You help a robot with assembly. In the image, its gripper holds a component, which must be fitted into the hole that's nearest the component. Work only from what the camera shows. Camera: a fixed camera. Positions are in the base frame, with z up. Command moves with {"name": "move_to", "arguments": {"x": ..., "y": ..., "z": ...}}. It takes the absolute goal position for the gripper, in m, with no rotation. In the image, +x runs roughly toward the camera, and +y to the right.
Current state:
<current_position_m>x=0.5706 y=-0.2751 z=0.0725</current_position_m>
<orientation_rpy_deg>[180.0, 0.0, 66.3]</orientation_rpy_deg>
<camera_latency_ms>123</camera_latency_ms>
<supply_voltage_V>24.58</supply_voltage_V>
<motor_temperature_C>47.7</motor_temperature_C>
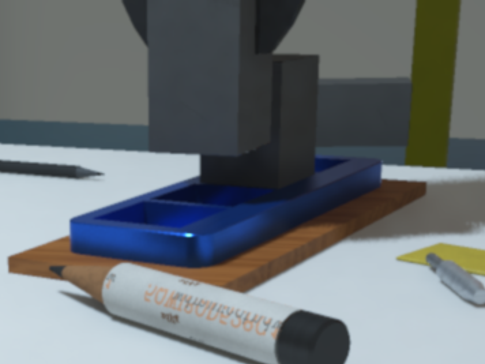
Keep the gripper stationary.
{"name": "move_to", "arguments": {"x": 0.5706, "y": -0.2751, "z": 0.0725}}
